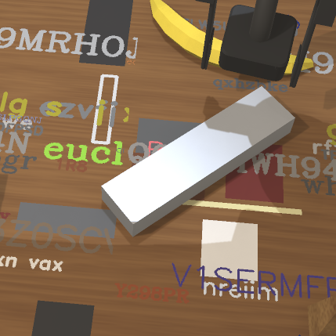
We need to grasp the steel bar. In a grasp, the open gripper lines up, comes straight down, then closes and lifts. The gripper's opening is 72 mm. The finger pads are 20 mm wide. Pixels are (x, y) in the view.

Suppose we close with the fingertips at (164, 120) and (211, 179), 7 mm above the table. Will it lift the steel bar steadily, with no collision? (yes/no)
no
